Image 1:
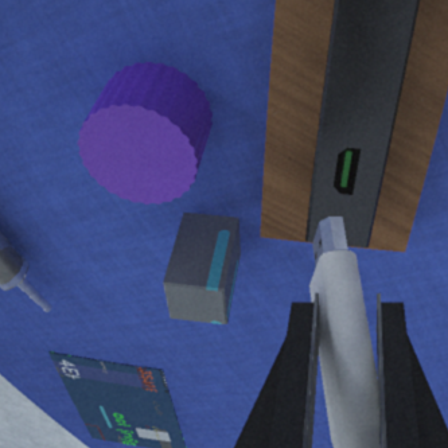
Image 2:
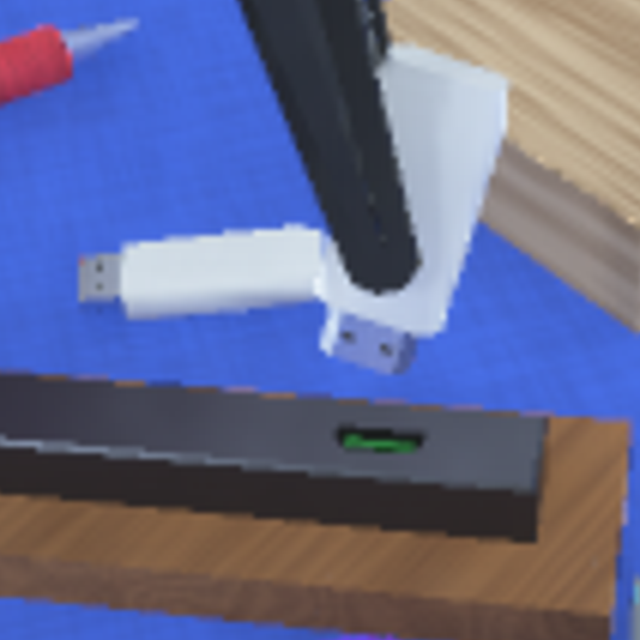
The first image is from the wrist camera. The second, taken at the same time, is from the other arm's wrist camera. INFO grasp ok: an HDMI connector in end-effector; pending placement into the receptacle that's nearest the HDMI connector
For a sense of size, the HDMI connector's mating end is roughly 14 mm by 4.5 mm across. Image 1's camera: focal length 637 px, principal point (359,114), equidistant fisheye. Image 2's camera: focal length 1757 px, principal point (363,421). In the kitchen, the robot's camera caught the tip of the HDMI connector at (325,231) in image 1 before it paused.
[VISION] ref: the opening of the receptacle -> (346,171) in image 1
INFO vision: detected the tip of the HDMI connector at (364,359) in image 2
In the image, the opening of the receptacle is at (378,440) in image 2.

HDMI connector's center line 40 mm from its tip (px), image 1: (354,413)
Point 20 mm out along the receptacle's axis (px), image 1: (344,230)
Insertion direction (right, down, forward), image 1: [0.00, -0.57, 0.82]
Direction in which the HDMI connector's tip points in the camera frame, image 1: [-0.16, -0.78, 0.61]
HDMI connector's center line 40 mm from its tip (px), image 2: (431,126)
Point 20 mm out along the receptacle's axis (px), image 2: (371,348)
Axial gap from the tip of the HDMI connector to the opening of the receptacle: 21 mm
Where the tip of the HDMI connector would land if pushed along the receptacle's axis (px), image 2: (372,457)
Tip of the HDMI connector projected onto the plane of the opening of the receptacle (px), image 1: (329,168)
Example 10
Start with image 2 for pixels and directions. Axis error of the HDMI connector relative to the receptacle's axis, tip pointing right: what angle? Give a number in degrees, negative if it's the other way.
-18
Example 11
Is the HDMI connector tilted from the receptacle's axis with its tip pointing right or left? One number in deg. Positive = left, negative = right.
18
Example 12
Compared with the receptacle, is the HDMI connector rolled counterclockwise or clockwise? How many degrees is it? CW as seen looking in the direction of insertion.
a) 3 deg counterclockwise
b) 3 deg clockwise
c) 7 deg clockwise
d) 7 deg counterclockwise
b
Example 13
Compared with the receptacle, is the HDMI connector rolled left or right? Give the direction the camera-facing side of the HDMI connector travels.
Left
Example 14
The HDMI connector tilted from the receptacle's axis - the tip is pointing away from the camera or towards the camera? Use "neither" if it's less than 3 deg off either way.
Towards
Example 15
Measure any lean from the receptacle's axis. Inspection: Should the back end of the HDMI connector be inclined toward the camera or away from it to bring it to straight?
The back end should be inclined 8° toward the camera.
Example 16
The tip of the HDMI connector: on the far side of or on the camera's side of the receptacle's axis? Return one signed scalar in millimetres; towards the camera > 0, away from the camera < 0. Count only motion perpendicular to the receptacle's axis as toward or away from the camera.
4
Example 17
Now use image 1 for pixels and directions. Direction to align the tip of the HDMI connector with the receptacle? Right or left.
Right
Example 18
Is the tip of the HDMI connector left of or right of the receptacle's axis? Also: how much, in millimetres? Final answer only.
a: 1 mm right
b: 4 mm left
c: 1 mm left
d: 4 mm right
b
